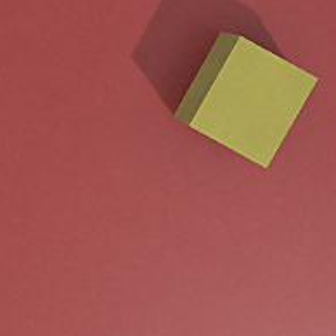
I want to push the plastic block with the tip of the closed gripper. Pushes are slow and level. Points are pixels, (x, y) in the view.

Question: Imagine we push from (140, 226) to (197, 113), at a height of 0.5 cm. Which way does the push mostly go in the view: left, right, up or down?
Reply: up

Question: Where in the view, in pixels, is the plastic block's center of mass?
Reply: (243, 97)

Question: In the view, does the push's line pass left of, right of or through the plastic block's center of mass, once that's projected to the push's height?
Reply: Left of it

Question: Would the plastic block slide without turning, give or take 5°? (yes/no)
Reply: no
